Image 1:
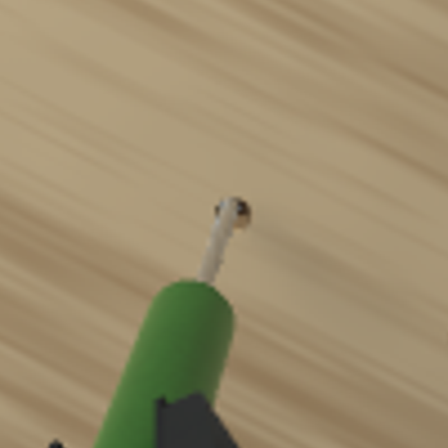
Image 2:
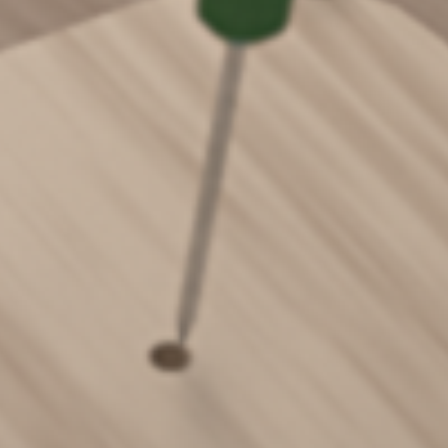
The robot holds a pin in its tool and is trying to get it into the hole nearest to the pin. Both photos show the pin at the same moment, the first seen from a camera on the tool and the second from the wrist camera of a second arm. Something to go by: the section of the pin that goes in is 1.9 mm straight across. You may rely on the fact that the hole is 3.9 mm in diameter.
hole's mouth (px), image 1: (233, 215)
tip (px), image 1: (233, 198)
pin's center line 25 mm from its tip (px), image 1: (204, 281)
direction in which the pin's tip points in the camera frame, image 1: [0.15, -0.20, 0.97]
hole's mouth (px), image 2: (170, 356)
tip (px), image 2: (181, 343)
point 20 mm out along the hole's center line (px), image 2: (188, 181)
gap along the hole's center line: 0.2 mm
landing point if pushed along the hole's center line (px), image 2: (181, 344)
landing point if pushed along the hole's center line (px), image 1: (233, 197)
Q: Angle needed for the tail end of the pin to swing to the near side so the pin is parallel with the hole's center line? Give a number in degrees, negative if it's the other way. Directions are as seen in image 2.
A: 2
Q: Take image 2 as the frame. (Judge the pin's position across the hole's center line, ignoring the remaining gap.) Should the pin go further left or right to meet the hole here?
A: left
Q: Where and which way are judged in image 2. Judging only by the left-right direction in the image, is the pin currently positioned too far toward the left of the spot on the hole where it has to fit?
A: No
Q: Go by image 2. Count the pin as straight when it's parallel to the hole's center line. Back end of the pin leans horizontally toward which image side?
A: Right
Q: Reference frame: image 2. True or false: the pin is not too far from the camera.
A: False
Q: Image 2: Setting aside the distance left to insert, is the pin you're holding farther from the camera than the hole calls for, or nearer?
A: Farther
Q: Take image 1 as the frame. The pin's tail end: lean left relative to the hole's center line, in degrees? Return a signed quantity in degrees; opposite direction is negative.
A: -1
